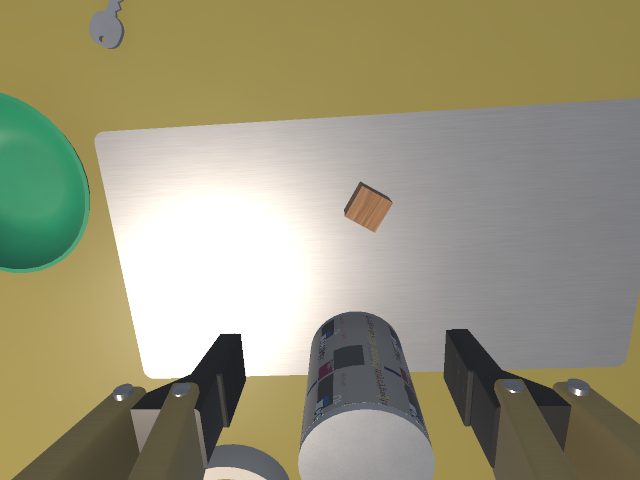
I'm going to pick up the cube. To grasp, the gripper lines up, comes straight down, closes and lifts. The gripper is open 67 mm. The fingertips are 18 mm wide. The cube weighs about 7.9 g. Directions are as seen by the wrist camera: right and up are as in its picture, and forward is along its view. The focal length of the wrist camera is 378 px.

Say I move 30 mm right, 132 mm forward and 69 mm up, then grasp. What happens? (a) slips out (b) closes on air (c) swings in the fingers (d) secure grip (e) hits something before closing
d

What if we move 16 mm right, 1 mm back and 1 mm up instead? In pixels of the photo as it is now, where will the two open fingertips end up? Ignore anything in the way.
(291, 355) and (495, 352)

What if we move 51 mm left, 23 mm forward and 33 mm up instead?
(127, 256) and (293, 251)
